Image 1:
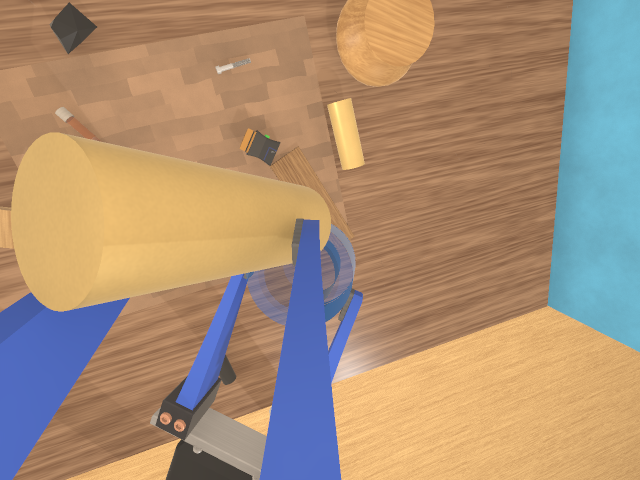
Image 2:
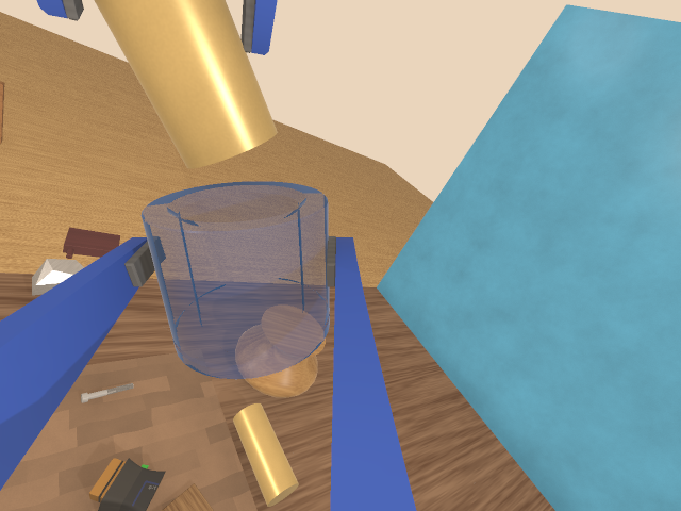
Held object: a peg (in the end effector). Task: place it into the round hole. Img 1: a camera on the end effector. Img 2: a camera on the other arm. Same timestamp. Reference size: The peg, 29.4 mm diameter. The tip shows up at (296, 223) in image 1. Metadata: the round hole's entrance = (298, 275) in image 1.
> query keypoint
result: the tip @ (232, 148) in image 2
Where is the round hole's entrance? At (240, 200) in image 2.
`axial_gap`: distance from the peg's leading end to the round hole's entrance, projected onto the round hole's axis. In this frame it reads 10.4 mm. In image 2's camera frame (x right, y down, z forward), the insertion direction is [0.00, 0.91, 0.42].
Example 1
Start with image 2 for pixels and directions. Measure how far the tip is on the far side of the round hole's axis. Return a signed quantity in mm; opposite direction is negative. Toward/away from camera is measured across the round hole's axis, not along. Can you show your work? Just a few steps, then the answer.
Image 2: tip at (232, 148), round hole at (240, 200)
Image 1: tip at (296, 223), round hole at (298, 275)
Let g be the gap along the axis, d the offset away from image 2's camera, and s the offset to the right in image 2
s ≈ -0.2 mm
In image 2 it looks 15.8 mm out along the axis: 0.97 g + 0.26 d = 15.8
In image 1 it looks -12.4 mm out along the axis: 0.27 g - 0.7 d - 0.66 s = -12.4
Solving: g = 10.4 mm, d = 21.9 mm
Final answer: 21.9
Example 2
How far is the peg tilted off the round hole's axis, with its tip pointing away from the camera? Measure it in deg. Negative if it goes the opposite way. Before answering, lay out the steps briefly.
If it were straight, the peg would be seen about 83° from end-on
It's seen about 83° from end-on
Its back end leans 83 - 83 = 0°
Final answer: 0
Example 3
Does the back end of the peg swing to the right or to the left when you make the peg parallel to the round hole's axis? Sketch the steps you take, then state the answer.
Tip at (232, 148)
30 mm back along its center line: (181, 38)
If it were straight, that would be at (218, 33)
The difference has a component of 38.2 px to the left
At about 3.98 px/mm, that's 38.2 / 3.98 = 9.6 mm
Its back end leans asin(9.6 / 30) = 19° that way, so its tip points to the right
Final answer: Right
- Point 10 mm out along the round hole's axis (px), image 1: (292, 279)
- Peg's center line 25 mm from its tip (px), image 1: (255, 223)
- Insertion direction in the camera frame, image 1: [0.14, -0.07, 0.99]
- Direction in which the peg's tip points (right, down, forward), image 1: [0.45, -0.04, 0.89]
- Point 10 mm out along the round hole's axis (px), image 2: (235, 161)
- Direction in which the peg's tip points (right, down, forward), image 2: [0.30, 0.82, 0.49]
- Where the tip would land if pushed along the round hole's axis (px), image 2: (237, 182)
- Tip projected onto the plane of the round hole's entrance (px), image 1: (301, 223)
